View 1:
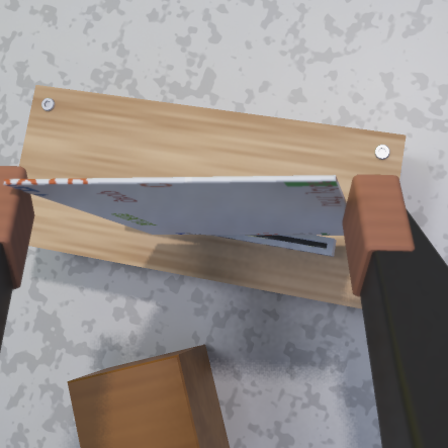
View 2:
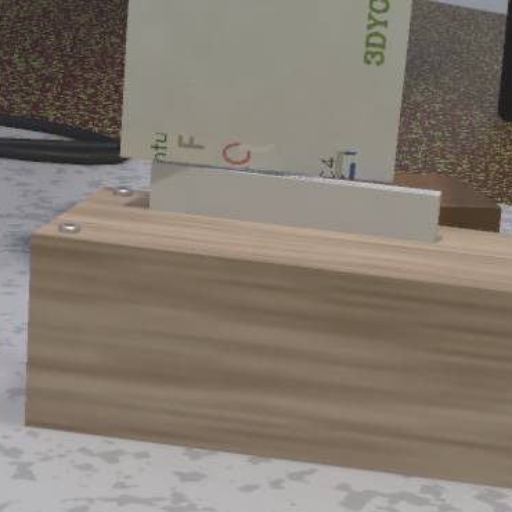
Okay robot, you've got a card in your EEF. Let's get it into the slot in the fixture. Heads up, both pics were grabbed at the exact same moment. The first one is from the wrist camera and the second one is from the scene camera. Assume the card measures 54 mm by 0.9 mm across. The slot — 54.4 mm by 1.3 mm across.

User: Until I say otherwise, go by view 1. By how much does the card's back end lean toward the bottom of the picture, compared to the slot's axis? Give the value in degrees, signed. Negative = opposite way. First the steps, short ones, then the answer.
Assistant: Tip at [252, 233]
50 mm back along its center line: [210, 209]
If it were straight, that would be at [213, 220]
The difference has a component of 11.2 px toward the top of the picture
At about 5.02 px/mm, that's 11.2 / 5.02 = 2.2 mm
Its back end leans asin(2.2 / 50) = 3° that way, so its tip points toward the bottom of the picture
Answer: -3
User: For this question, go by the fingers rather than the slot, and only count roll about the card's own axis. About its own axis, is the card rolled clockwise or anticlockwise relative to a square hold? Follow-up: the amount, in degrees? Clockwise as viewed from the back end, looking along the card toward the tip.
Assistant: 0°
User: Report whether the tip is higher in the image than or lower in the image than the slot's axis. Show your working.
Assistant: Tip at [252, 233], slot at [223, 228]
Gap along the axis ≈ 0.5 mm
Pushed straight in, it lands at [252, 233]
Its miss has a component of 5.7 px toward the bottom of the picture
Scale that way ≈ 3.84 px/mm
Offset = 5.7 / 3.84 = 1.5 mm
Answer: lower
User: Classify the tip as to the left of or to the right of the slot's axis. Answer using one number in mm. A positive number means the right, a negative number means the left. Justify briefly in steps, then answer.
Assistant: Tip at [252, 233], slot at [223, 228]
Gap along the axis ≈ 0.5 mm
Pushed straight in, it lands at [252, 233]
Its miss has a component of 29.4 px to the right
Scale that way ≈ 3.77 px/mm
Offset = 29.4 / 3.77 = 7.8 mm
Answer: 7.8
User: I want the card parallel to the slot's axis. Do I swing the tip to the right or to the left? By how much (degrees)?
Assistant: 1° left
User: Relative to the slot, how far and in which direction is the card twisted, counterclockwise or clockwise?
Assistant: It's twisted 9° counterclockwise.
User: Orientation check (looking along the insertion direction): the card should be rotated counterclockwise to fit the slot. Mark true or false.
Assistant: False
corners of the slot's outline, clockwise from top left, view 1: [130, 209], [323, 242], [322, 247], [129, 214]
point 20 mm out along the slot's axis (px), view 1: [207, 223]
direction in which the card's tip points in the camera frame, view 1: [0.23, 0.20, 0.95]
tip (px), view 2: [257, 169]
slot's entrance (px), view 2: [296, 176]
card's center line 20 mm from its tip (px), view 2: [265, 70]
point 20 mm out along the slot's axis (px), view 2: [304, 76]
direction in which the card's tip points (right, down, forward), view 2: [-0.11, 0.94, 0.32]
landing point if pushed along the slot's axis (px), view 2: [257, 172]
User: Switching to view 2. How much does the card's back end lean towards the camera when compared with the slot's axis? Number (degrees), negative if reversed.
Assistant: 3
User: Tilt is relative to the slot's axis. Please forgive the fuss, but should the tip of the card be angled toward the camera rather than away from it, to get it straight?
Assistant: Yes
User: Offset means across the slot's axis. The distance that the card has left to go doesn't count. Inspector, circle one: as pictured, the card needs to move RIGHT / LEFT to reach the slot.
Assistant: Right
